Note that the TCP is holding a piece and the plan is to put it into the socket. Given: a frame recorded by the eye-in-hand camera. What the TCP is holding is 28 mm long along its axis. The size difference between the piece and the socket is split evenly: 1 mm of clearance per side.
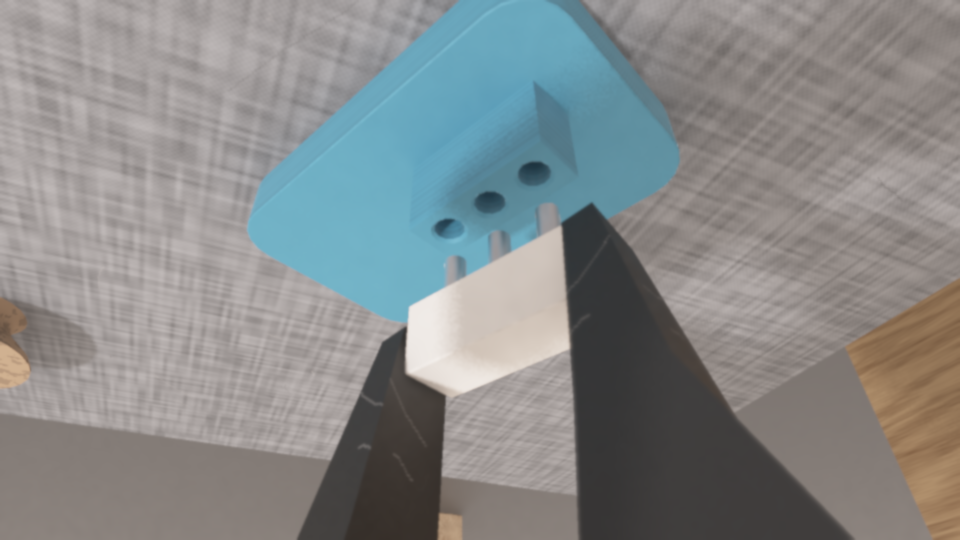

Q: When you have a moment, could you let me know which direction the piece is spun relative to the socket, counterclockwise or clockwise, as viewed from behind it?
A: Clockwise

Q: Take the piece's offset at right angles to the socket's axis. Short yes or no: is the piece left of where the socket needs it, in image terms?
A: No

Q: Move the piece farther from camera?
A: No

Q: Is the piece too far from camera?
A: Yes

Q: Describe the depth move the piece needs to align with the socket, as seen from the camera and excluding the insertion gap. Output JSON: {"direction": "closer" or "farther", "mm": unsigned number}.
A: {"direction": "closer", "mm": 1.8}
